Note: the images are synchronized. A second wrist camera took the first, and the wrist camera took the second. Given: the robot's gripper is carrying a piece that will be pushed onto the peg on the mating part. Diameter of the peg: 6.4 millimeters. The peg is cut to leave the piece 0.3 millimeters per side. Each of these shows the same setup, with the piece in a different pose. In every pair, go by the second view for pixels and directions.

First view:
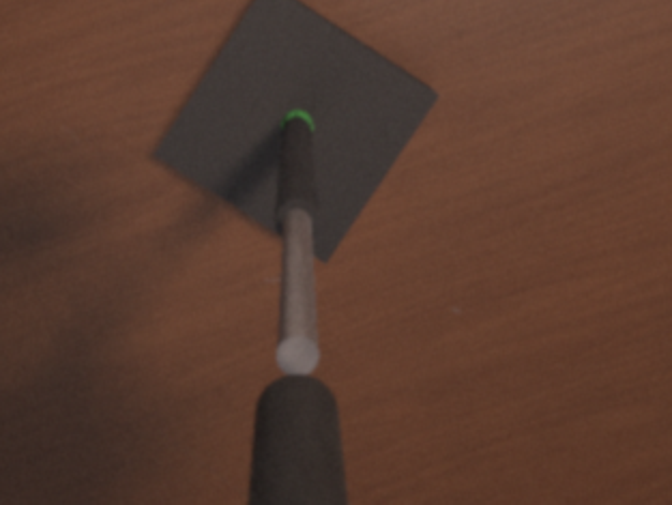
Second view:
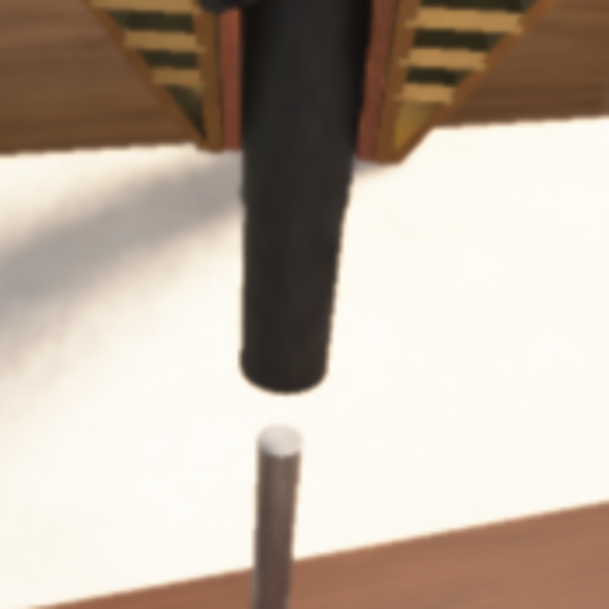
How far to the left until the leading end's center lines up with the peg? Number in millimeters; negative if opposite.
-0.1
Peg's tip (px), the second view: [280, 439]
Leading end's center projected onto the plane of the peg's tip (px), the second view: [279, 438]
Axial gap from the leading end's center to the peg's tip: 12.1 mm

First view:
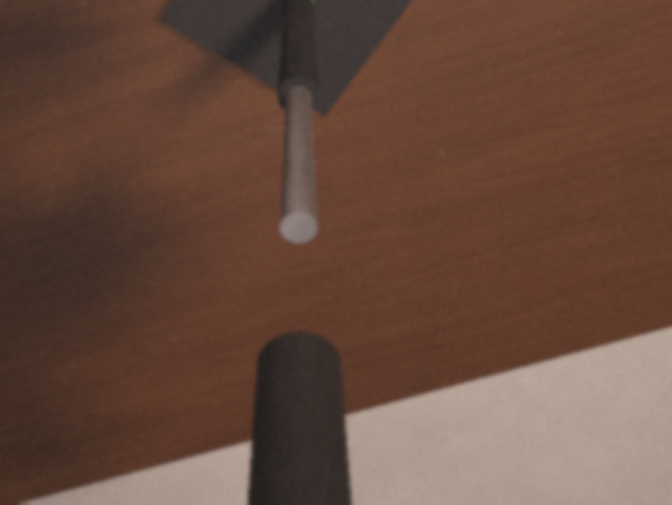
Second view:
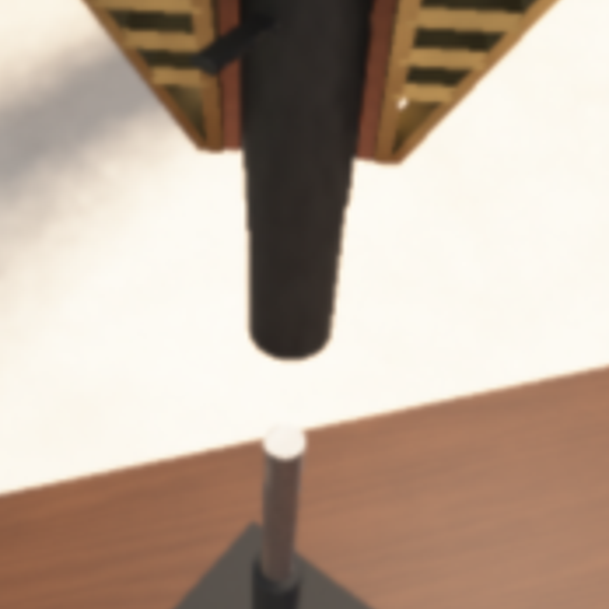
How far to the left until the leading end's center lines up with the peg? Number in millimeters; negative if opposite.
0.0
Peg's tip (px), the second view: [284, 440]
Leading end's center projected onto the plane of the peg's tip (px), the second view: [284, 440]
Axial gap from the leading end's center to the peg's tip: 27.2 mm

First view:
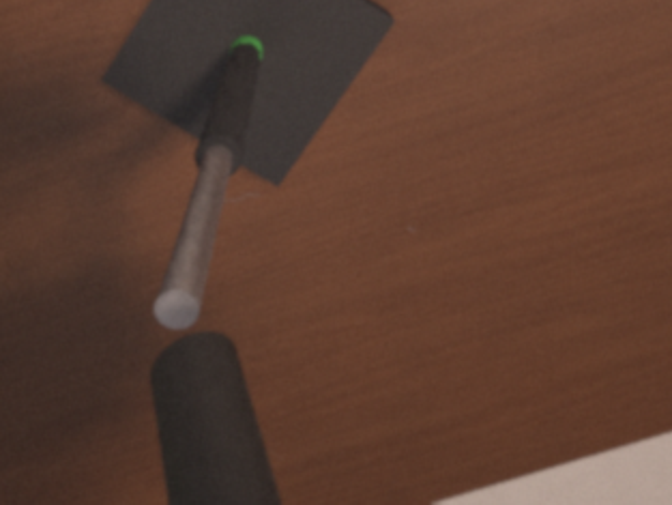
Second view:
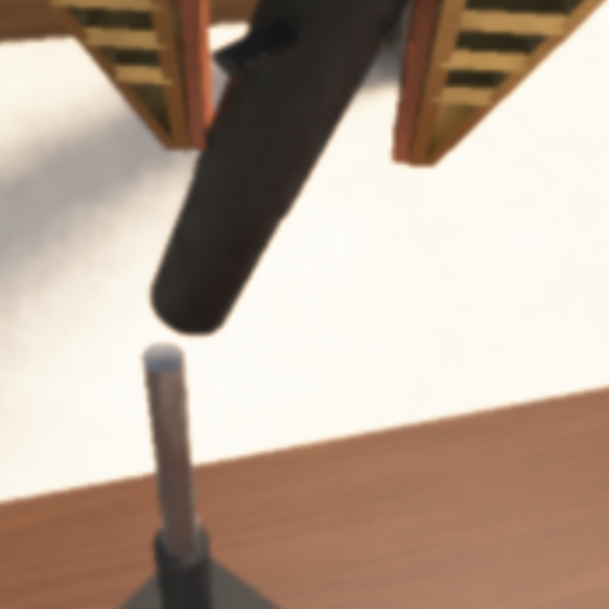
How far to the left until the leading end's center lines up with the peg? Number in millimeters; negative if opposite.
+4.1
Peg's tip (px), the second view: [163, 356]
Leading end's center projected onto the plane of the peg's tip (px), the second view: [192, 358]
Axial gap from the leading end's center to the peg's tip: 10.4 mm
